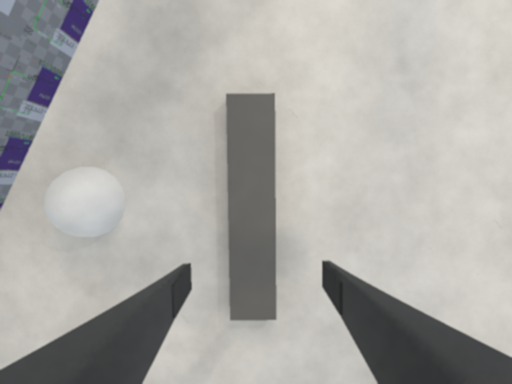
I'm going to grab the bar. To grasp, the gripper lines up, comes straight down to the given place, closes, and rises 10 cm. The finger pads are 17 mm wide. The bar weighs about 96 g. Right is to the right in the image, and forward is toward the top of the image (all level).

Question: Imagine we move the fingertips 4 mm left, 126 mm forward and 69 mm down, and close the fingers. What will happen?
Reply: It's held firmly, and lifts cleanly.

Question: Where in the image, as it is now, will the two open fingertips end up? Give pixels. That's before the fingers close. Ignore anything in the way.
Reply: (205, 99) and (297, 98)

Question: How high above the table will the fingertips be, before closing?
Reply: 7 mm

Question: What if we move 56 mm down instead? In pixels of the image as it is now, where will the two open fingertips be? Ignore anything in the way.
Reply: (209, 249) and (303, 247)

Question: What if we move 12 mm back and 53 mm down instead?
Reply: (208, 263) and (303, 261)

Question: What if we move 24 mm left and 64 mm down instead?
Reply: (182, 246) and (273, 244)

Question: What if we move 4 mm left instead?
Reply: (184, 276) and (315, 273)

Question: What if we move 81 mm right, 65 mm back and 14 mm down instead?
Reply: (317, 361) and (433, 358)

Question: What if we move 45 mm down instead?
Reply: (207, 252) and (306, 250)

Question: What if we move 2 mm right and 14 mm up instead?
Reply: (188, 286) and (331, 283)
